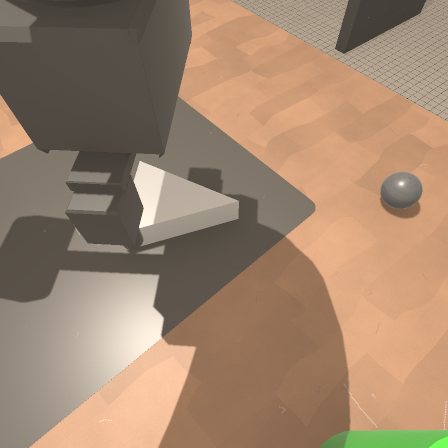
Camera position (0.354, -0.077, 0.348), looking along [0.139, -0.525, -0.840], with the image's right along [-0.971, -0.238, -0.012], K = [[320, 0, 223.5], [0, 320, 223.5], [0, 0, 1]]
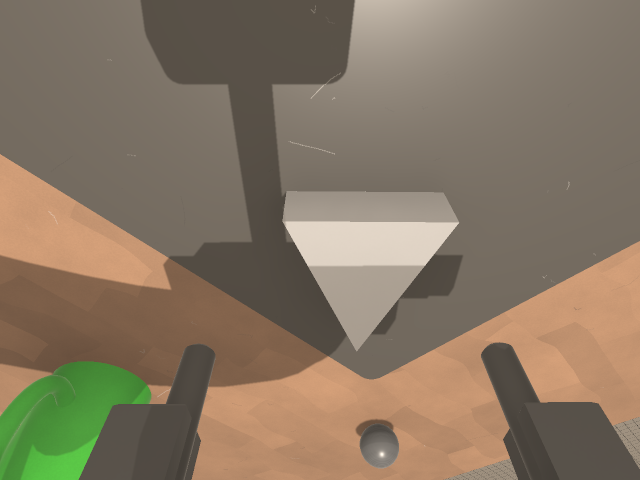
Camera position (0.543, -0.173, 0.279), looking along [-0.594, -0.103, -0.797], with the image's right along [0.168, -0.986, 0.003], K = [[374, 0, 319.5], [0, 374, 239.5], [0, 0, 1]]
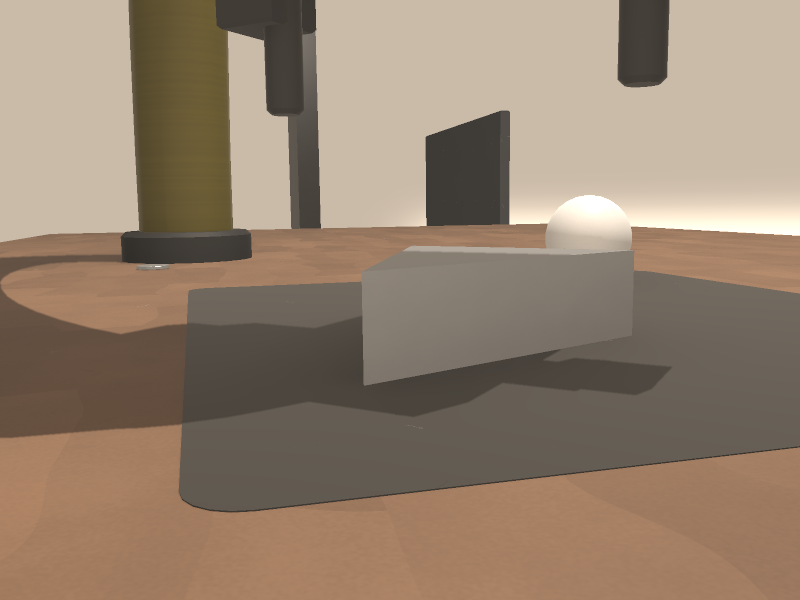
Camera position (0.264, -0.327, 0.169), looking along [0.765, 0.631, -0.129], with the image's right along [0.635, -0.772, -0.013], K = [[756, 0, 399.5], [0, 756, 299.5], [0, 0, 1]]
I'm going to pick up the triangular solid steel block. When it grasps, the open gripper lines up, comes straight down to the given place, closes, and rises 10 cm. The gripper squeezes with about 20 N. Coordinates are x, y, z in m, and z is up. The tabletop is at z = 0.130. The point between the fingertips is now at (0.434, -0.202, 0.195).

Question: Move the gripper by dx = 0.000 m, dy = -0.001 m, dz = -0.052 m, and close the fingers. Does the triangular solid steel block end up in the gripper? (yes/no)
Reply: yes

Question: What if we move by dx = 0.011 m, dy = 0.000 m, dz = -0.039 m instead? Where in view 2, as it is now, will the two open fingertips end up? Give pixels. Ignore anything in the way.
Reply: (235, 257) and (458, 256)

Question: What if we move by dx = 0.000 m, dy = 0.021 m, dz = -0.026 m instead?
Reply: (178, 292) and (410, 291)
